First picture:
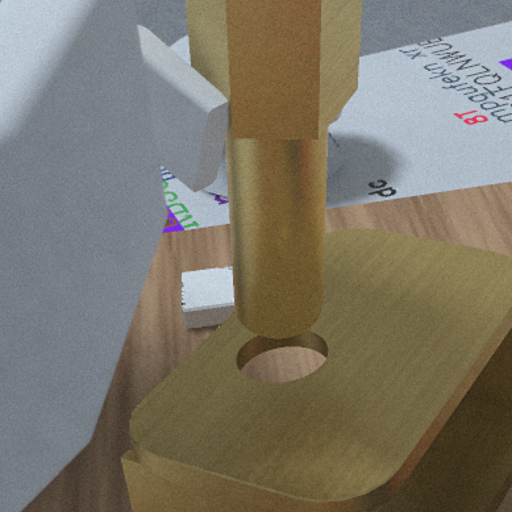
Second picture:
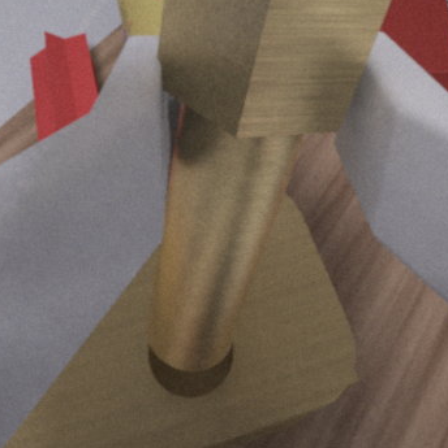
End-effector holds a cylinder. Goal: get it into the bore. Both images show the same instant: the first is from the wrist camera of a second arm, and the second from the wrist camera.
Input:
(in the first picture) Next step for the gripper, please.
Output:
Tilt the cylinder's rear end 4° left and 21° away from the camera, pivoting on its bottom. Move the cylinder 1 mm left and 1 mm away from the camera. Then push it straight in.
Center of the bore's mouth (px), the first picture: x=282, y=354
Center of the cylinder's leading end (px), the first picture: x=278, y=302
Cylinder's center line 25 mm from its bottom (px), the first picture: x=277, y=237
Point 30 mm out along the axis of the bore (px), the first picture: x=268, y=252
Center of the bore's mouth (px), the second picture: x=190, y=350
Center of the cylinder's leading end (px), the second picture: x=189, y=329
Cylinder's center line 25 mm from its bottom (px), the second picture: x=206, y=264
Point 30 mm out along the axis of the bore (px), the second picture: x=186, y=321
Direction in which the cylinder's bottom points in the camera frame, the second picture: [-0.16, 0.78, 0.60]
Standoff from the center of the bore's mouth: 16 mm
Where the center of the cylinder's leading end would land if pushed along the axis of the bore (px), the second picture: x=191, y=343
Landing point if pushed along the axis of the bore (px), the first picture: x=286, y=357
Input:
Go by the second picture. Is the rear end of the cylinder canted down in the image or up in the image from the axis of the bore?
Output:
Up
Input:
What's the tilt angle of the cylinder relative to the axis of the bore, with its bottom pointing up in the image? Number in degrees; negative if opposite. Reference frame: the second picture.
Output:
-19
